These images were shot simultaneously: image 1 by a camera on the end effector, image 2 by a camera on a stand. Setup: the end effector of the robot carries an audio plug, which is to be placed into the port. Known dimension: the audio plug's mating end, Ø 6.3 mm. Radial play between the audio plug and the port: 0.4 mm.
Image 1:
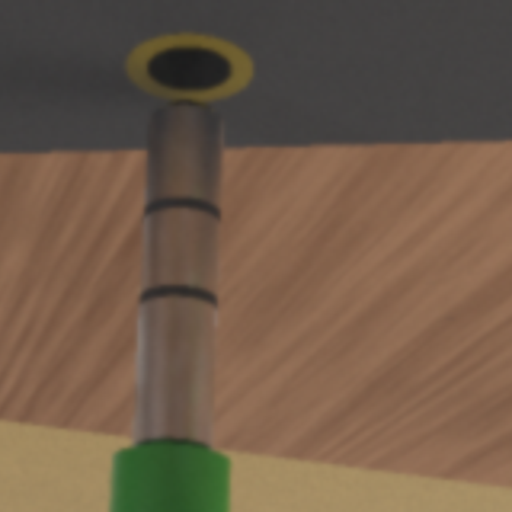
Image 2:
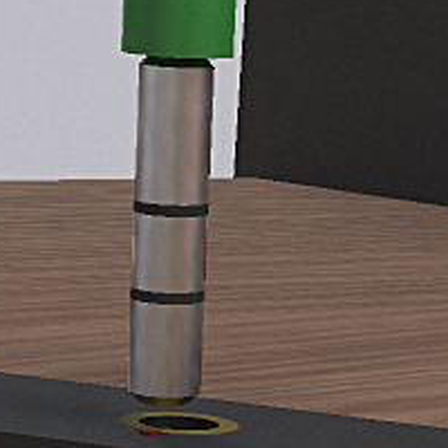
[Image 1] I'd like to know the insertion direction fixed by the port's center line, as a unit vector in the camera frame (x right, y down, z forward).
[0.04, -0.96, 0.27]
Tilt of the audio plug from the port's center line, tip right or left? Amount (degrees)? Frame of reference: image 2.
1.3° right
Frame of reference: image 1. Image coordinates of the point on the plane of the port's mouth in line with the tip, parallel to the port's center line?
[187, 86]
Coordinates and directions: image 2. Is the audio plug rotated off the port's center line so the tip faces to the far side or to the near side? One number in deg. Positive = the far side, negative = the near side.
2.2
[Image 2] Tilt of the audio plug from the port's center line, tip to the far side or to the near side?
Far side
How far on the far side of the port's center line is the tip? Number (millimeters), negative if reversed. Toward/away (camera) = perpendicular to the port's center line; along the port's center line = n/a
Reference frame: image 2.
-2
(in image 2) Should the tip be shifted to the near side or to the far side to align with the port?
Far side
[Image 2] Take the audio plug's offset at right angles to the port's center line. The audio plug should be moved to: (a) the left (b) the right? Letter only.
b
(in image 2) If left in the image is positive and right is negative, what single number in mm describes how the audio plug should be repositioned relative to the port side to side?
-2 mm
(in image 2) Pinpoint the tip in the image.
[163, 400]
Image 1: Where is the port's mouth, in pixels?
[189, 68]
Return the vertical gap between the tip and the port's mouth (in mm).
2
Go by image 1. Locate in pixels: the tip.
[186, 112]
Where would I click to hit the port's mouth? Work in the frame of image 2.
[179, 423]
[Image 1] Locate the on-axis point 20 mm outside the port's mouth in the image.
[179, 294]
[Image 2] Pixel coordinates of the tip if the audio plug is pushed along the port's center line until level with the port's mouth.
[161, 427]
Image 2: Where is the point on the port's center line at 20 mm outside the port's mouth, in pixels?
[193, 196]
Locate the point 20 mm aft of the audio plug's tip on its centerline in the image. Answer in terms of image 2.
[172, 171]
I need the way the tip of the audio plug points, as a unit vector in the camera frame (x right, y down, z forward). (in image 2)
[-0.06, 0.98, 0.17]
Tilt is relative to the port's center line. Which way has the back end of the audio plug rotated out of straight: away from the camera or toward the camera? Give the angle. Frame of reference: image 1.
Away from the camera, 2.5°
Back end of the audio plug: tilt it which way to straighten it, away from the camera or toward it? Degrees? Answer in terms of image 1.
Toward the camera, 2.5°
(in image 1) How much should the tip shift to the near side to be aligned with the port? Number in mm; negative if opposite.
3
